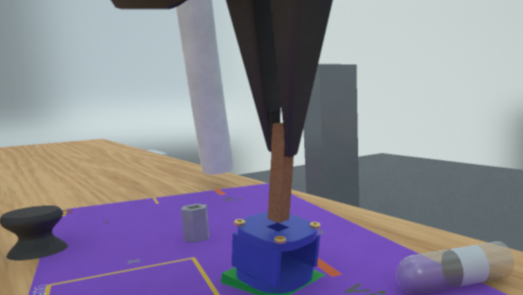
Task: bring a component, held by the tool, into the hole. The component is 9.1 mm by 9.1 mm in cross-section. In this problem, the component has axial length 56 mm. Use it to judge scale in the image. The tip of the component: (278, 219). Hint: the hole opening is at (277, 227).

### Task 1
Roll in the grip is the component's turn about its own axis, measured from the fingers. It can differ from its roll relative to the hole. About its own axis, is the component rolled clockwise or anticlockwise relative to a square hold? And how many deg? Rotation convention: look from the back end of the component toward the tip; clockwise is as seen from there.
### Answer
Hard to tell from this view: probably between 25° clockwise and 6° anticlockwise. A closer look or another angle would help.

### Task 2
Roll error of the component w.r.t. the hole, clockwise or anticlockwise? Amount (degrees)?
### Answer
Hard to tell from this view: probably between 4° clockwise and 27° anticlockwise. A closer look or another angle would help.

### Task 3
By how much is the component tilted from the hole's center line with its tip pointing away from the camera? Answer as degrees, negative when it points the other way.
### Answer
0

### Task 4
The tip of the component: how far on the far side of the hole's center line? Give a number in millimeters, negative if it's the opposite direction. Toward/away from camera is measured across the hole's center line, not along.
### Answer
0.0
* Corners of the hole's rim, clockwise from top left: (265, 226), (277, 222), (290, 227), (278, 231)
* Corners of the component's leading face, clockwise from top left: (268, 219), (278, 215), (288, 219), (278, 223)
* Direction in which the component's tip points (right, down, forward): [-0.09, 0.95, 0.30]
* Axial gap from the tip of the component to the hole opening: 4.8 mm
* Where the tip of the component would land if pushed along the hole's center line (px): (277, 227)
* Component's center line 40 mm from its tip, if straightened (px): (282, 153)
